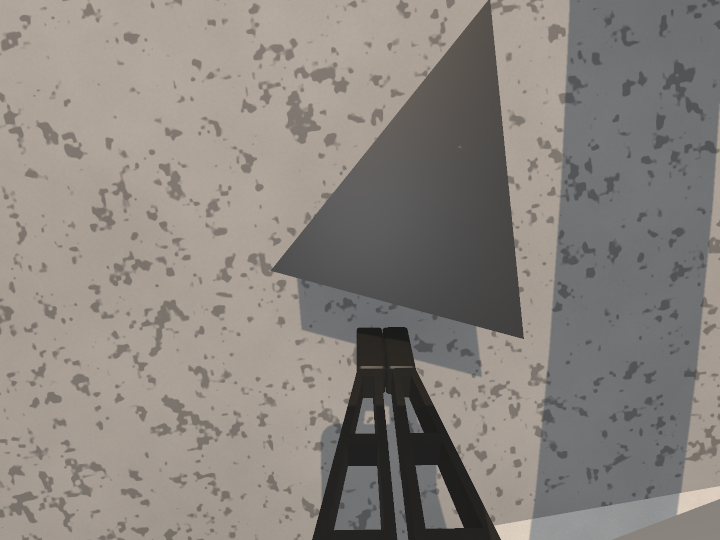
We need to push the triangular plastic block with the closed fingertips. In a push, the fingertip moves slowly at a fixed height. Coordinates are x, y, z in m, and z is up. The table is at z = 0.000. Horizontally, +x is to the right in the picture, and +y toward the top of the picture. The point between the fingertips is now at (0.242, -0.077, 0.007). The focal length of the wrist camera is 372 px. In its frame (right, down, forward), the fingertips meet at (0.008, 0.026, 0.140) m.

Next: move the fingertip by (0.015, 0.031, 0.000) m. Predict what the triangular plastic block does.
It slides, and turns counterclockwise by about 20° (seen from above).
